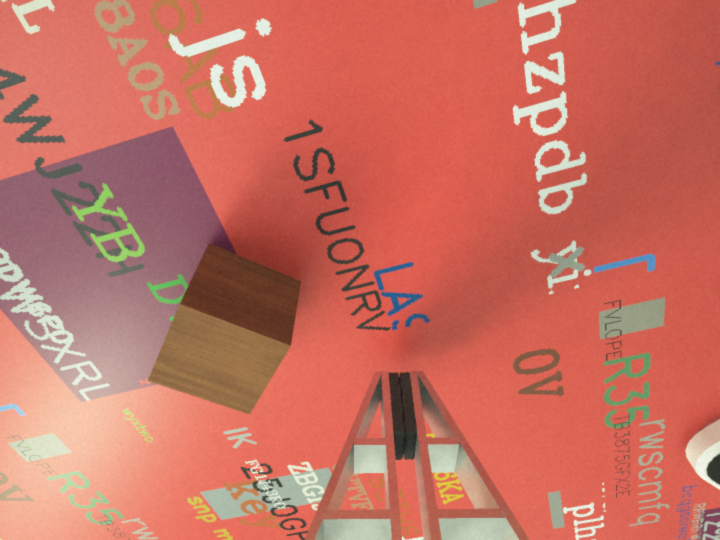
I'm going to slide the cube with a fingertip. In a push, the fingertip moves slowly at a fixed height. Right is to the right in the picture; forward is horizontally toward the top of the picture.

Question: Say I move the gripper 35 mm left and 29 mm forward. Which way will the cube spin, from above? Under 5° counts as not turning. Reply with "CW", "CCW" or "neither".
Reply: CCW

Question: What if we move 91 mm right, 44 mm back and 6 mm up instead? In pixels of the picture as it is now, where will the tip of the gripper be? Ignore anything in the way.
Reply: (719, 510)

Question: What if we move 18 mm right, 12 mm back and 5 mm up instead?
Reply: (470, 432)

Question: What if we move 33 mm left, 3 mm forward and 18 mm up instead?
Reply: (244, 440)
